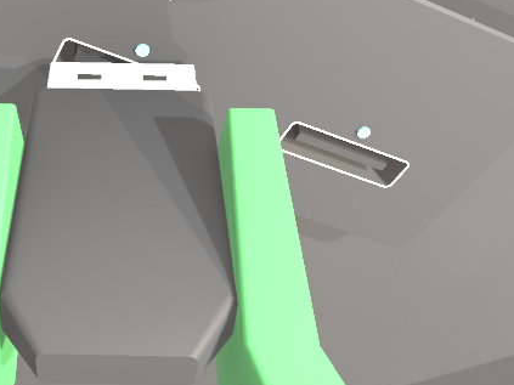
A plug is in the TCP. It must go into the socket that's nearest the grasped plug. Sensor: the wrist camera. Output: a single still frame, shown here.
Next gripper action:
Turn the plug 23° clockwise, as seen from its tail end. Shift the plug 0.6 mm right and 1.5 mm farther from the camera. Then guide it straight in.
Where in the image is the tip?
[122, 75]
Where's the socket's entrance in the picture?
[126, 77]
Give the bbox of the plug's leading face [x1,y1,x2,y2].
[50, 60, 194, 90]
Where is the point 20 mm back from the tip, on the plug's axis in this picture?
[120, 172]
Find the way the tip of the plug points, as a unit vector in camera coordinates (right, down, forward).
[0.02, -0.60, 0.80]
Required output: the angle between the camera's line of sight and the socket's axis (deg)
37
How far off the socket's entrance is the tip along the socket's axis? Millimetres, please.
1.5 mm
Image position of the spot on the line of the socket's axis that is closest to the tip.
[126, 83]
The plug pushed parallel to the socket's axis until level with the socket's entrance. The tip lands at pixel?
[122, 69]
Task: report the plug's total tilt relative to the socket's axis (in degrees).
0
